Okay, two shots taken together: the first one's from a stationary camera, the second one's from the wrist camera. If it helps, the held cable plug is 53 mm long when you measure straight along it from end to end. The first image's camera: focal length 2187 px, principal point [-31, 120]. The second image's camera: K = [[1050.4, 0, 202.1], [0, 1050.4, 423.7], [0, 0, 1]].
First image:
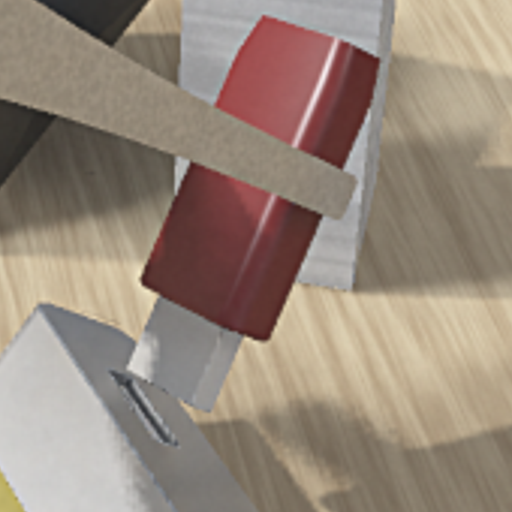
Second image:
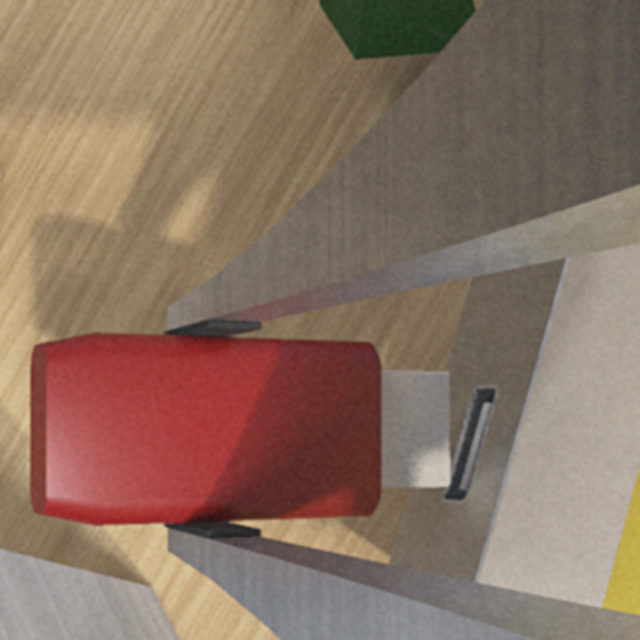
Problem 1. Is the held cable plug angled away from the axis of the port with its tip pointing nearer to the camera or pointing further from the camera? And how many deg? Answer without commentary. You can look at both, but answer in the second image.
5° further
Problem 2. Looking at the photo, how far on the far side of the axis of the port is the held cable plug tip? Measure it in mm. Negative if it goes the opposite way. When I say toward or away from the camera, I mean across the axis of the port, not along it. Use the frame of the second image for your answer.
1
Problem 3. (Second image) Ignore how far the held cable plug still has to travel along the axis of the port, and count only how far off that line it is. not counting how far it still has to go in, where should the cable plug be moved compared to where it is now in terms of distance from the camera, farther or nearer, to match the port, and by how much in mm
nearer, 1 mm
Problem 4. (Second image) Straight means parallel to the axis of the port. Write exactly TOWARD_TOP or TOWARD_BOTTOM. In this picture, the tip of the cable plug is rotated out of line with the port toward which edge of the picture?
TOWARD_TOP
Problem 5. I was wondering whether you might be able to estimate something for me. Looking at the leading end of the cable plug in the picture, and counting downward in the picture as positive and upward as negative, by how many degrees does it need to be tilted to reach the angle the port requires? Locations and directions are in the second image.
+18°
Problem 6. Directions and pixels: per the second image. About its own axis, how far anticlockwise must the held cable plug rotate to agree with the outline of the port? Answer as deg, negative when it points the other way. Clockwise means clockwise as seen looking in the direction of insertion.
0
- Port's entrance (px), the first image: [143, 407]
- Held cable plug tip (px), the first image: [167, 391]
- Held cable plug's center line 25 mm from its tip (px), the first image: [240, 223]
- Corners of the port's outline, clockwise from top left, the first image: [107, 369], [131, 377], [180, 447], [155, 439]
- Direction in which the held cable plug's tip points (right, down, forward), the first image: [-0.39, 0.92, 0.02]
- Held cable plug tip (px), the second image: [441, 429]
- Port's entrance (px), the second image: [469, 443]
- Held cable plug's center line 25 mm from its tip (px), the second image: [265, 429]
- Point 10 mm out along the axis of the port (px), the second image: [406, 418]
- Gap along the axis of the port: 4 mm
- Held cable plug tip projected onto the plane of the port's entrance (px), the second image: [465, 439]
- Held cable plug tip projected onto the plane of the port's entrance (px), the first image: [151, 412]
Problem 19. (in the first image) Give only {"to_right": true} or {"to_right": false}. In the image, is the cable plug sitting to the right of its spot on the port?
{"to_right": true}
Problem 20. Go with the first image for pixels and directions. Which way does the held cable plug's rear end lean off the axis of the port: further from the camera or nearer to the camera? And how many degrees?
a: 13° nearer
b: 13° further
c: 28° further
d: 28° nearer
b
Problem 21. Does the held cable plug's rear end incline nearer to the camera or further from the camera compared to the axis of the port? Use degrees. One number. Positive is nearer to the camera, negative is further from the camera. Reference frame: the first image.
-13
